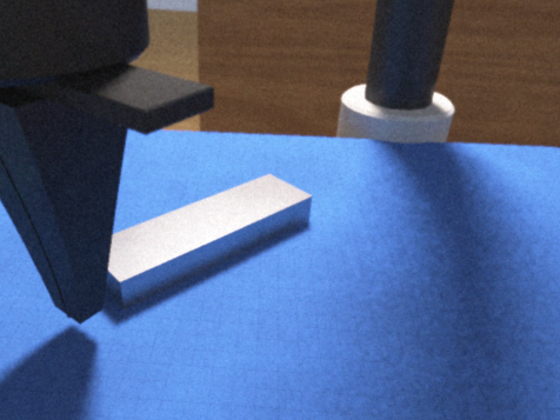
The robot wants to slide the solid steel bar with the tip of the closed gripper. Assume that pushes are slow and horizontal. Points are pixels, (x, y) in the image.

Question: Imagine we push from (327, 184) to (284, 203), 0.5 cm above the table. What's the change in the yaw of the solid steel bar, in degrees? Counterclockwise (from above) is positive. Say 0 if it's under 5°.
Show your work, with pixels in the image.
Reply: In the image, it goes mostly left.
The center of mass is at (207, 231). Projected to the push's height, it's at (207, 236).
The push's line passes through the center of mass.
Pushing left, through the center of mass, slides it with almost no turn.
Answer: 0
